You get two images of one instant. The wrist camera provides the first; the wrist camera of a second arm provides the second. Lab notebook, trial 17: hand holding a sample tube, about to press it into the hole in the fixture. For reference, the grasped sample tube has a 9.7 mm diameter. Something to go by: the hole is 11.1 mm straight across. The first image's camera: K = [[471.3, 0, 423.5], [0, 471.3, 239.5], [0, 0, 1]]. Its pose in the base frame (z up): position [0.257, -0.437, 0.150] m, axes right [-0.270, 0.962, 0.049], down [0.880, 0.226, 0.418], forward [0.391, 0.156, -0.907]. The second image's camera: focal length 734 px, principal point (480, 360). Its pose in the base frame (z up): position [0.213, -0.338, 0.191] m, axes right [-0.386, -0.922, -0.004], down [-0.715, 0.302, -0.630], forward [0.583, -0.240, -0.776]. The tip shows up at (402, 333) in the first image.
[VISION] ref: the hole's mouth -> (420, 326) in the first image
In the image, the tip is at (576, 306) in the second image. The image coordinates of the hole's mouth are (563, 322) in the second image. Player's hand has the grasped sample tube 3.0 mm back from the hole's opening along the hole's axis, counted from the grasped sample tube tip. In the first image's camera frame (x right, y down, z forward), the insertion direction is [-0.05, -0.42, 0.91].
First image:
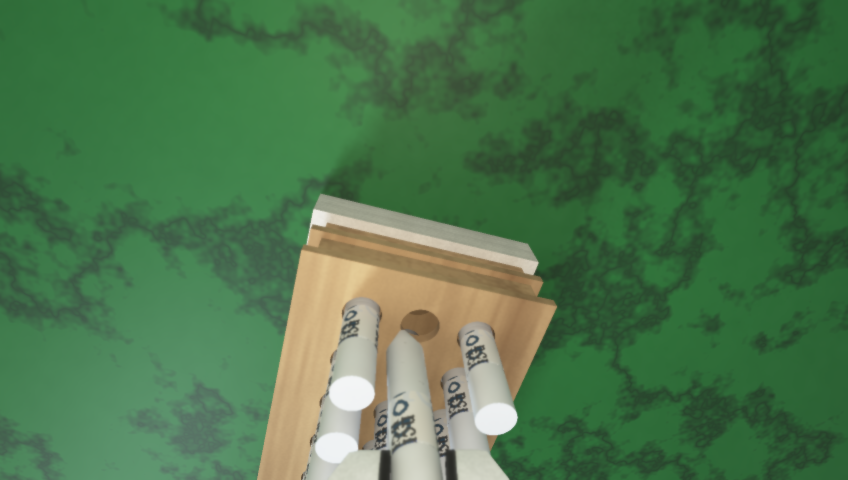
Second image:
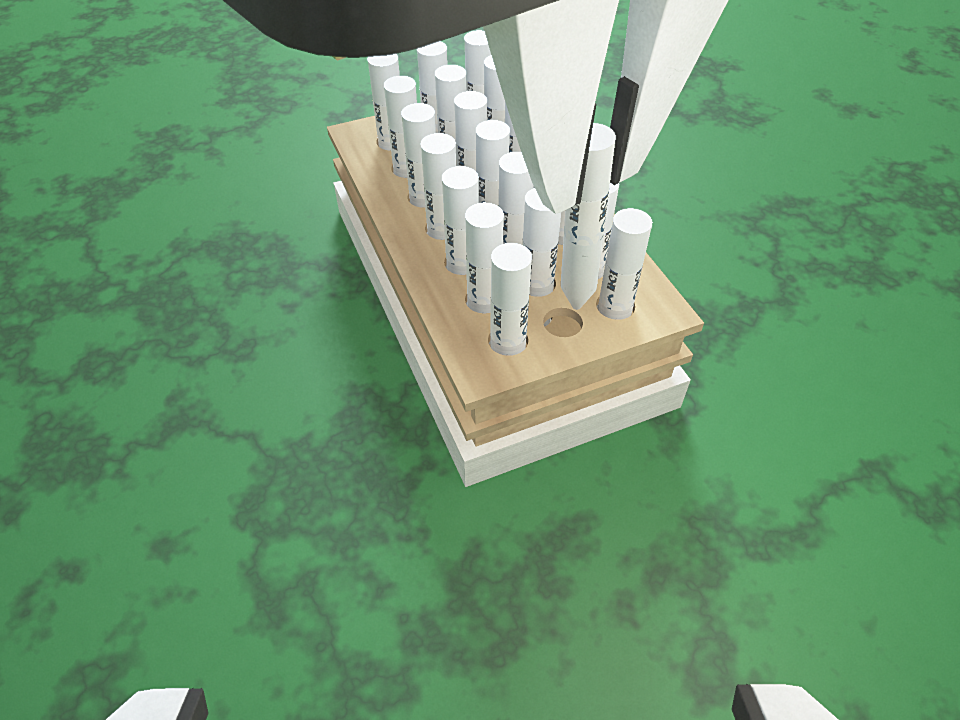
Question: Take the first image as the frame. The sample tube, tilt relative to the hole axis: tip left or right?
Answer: Left
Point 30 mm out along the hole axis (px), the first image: (425, 404)
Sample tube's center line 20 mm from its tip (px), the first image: (407, 383)
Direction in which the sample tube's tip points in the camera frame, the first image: [-0.10, -0.41, 0.90]
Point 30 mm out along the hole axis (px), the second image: (573, 240)
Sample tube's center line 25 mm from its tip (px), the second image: (583, 240)
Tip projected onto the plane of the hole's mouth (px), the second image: (575, 313)
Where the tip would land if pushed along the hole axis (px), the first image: (402, 327)

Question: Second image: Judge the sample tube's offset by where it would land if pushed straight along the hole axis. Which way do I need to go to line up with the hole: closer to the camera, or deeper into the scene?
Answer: Closer to the camera.
